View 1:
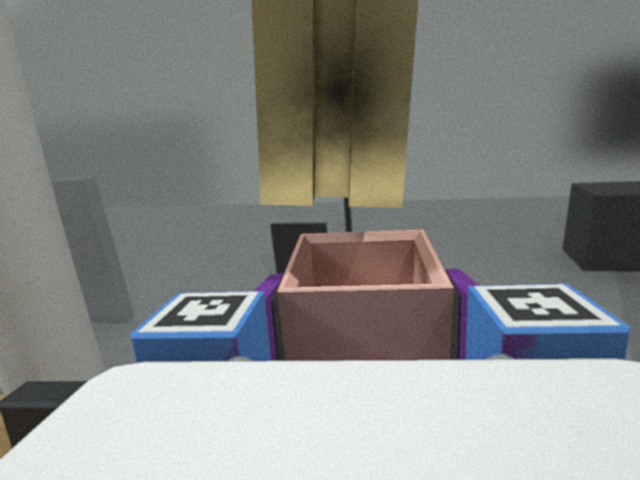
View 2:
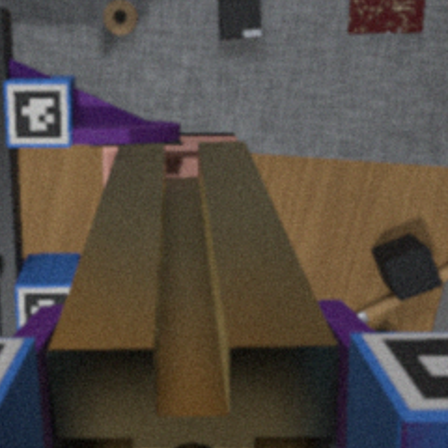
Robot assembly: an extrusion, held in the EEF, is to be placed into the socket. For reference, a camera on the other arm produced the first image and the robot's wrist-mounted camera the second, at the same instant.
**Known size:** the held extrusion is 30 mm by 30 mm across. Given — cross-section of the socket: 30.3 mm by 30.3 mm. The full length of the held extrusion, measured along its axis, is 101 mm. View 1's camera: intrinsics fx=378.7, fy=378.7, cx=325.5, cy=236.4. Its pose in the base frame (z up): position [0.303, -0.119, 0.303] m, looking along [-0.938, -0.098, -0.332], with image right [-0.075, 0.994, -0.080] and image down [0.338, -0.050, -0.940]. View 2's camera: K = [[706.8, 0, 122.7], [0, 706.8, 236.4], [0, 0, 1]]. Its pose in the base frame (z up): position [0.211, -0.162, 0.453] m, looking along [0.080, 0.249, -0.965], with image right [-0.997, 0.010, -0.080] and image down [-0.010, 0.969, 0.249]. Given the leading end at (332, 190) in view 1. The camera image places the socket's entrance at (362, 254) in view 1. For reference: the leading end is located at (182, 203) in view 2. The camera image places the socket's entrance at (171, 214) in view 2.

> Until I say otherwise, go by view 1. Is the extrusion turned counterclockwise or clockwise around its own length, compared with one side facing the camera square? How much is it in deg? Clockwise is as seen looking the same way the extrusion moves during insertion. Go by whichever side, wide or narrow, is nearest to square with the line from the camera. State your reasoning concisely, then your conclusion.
Across its leading end, its midline runs from (272, 189) to (392, 192)
Square to the camera, that would run from (272, 189) to (392, 191)
So it's rolled about 1° clockwise
=> Clockwise, 1°
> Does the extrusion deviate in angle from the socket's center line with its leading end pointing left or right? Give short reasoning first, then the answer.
Leading end at (332, 190)
30 mm back along its center line: (334, 58)
If it were straight, that would be at (324, 58)
The difference has a component of 10.5 px right
At about 4.48 px/mm, that's 10.5 / 4.48 = 2.3 mm
Its back end leans asin(2.3 / 30) = 4° that way, so its leading end points left
=> Left
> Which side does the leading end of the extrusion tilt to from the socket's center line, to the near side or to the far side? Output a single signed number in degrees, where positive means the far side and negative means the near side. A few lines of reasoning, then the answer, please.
If it were straight, the extrusion would be seen about 77° from end-on
It's seen about 78° from end-on
Its back end leans 78 - 77 = 1° to the far side, so its leading end points to the near side
=> -1
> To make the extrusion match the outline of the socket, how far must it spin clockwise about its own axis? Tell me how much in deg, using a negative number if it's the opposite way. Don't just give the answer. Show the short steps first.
Across its leading end, its midline runs from (272, 189) to (392, 192)
Matched to the socket, that would run from (273, 189) to (393, 192)
So it's rolled about 2° counterclockwise
=> 2
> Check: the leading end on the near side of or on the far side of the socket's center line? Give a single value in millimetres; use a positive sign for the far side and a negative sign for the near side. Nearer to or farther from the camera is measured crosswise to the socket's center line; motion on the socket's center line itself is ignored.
3.3
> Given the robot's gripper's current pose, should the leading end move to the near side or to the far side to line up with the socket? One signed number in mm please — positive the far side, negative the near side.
-3.3
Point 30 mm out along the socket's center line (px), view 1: (357, 133)
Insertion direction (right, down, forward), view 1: [0.07, 0.94, 0.33]
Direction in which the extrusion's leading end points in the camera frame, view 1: [-0.01, 0.94, 0.33]
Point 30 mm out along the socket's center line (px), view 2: (169, 244)
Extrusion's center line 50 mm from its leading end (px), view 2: (186, 284)
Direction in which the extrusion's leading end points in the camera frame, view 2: [0.07, -0.34, 0.94]
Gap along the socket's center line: 16.3 mm
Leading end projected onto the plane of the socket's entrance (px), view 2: (182, 190)
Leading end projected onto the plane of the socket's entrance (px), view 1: (336, 251)
